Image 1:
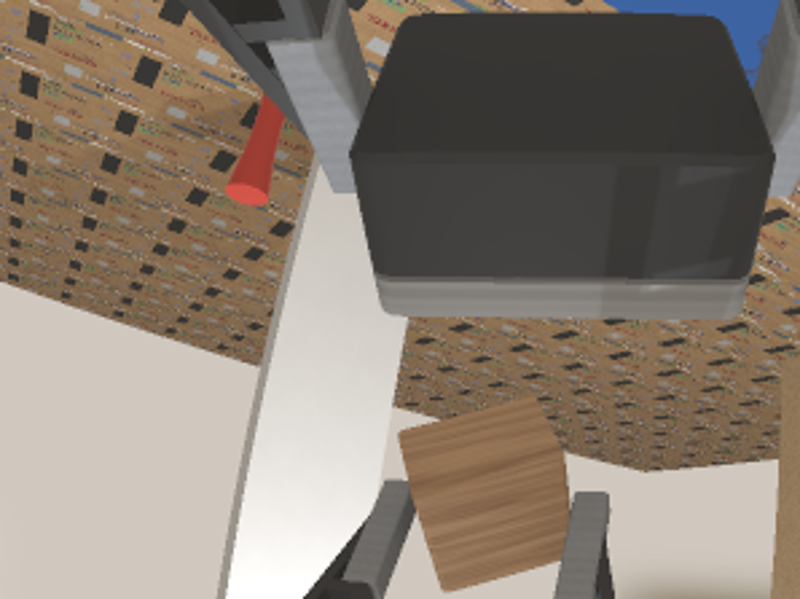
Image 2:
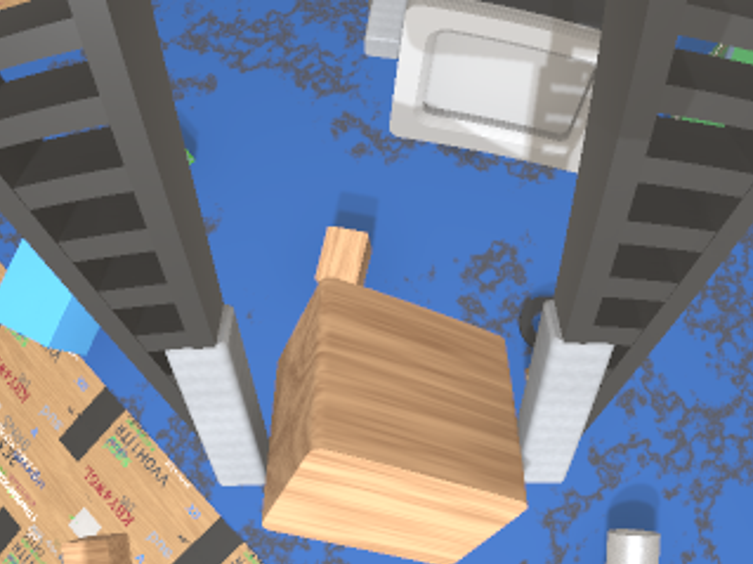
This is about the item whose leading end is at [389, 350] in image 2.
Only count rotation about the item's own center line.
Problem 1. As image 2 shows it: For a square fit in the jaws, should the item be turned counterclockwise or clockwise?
counterclockwise
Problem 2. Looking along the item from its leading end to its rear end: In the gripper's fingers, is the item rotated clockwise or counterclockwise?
counterclockwise
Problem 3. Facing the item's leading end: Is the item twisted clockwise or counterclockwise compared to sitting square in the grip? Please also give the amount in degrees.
counterclockwise, 26°
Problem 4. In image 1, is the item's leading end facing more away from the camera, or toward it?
toward
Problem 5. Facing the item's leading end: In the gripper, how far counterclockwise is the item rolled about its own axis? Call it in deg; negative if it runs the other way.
26
